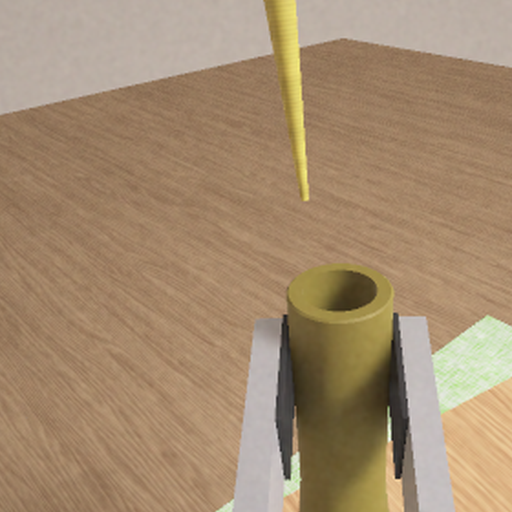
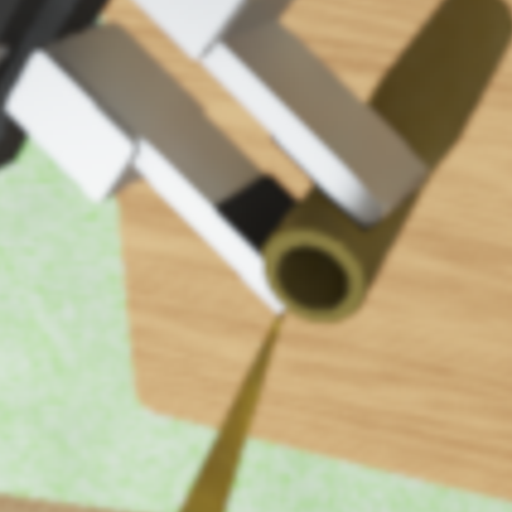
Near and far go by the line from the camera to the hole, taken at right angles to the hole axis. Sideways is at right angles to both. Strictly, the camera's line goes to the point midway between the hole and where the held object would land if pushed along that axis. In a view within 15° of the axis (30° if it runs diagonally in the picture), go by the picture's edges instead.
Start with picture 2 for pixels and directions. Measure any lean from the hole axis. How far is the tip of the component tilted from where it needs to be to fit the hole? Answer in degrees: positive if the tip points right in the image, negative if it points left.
-6°
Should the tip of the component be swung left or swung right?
It should be swung right.
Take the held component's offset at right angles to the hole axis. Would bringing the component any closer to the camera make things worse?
Yes
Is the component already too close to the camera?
Yes
